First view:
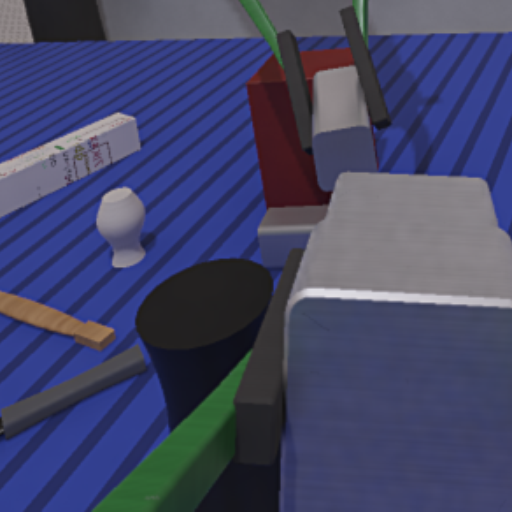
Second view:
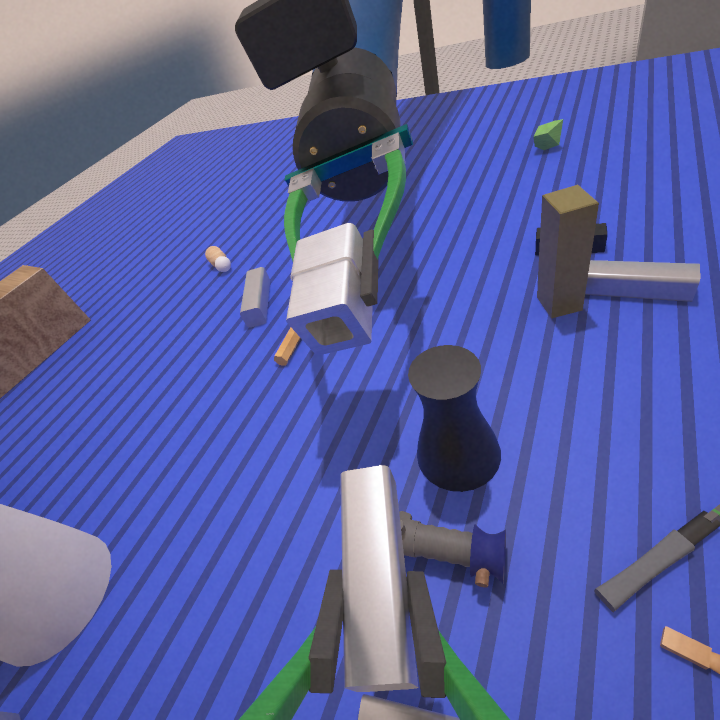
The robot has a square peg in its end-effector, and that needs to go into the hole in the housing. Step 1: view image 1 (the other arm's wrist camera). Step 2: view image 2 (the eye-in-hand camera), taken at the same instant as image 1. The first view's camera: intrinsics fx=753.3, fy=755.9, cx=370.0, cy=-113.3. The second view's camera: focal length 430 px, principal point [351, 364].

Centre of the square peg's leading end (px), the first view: [345, 158]
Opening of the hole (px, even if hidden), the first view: [410, 252]
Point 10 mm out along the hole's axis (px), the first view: [411, 231]
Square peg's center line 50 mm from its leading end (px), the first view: [340, 101]
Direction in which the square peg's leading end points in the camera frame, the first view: [0.07, 0.05, -1.00]
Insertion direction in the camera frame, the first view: [-0.06, -0.04, -1.00]
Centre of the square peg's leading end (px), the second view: [368, 479]
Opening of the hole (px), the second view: [329, 331]
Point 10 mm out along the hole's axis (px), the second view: [328, 348]
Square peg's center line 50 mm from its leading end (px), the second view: [379, 639]
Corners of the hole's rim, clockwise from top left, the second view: [302, 324], [338, 314], [355, 338], [321, 346]
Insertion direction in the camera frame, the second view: [0.05, -0.83, 0.55]
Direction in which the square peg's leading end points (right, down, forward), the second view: [-0.03, -0.75, 0.66]
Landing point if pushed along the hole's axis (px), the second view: [373, 327]
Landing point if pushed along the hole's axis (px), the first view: [311, 270]
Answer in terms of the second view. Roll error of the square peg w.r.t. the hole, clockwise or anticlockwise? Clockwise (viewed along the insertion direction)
Clockwise
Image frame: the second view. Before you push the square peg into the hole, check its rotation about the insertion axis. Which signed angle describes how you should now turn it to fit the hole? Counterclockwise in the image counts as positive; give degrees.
+10°
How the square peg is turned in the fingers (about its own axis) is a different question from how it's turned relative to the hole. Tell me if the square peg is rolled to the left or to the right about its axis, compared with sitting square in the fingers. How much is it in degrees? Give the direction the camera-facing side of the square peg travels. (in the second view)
Left, 12 degrees
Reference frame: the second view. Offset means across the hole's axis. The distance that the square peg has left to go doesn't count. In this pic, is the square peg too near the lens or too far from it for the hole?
Too near
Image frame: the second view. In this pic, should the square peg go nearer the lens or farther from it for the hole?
Farther
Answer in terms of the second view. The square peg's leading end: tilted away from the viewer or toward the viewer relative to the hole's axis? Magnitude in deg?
Away, 8 degrees
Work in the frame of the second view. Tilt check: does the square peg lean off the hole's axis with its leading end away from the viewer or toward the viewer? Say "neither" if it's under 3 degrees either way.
Away
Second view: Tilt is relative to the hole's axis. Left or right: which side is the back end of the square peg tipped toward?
Right
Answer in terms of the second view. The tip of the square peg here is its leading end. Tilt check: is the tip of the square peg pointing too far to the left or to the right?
left
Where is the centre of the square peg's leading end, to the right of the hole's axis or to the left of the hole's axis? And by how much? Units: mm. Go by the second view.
Right, 19.9 mm
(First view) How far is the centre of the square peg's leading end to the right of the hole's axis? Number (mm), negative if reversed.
-19.2
